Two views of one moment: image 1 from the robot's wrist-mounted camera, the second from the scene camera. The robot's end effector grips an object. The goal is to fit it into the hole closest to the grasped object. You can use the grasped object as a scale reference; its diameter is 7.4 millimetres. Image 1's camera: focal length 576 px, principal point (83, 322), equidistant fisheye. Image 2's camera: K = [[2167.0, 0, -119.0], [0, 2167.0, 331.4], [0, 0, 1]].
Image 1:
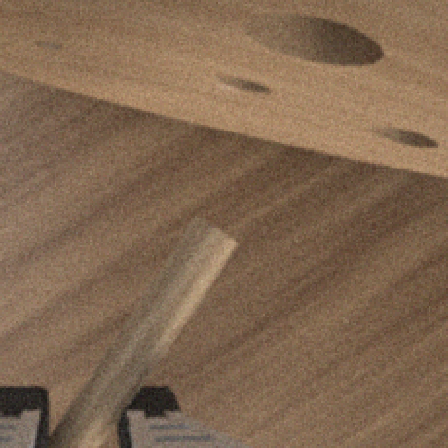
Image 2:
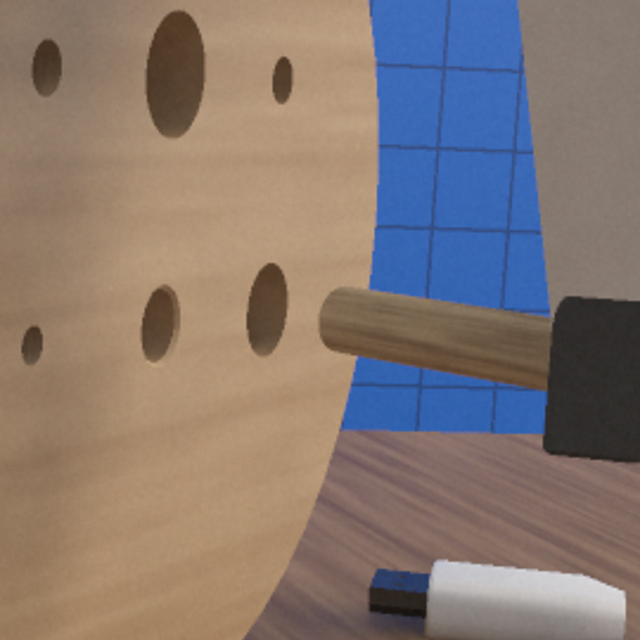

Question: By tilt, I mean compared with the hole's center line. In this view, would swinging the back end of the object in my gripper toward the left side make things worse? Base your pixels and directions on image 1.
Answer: Yes
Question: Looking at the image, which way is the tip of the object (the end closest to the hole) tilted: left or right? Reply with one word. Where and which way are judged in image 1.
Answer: right
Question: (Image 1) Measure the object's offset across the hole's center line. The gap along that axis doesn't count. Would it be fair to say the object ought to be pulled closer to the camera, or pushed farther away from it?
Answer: pushed
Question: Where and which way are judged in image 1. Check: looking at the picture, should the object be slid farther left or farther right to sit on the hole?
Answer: Farther left
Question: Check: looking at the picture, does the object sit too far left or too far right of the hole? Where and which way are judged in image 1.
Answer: Too far right
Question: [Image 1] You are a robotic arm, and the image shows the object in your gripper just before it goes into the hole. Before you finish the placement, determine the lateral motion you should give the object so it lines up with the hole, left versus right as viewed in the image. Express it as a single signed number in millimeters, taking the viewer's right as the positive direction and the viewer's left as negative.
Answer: -0.7 mm
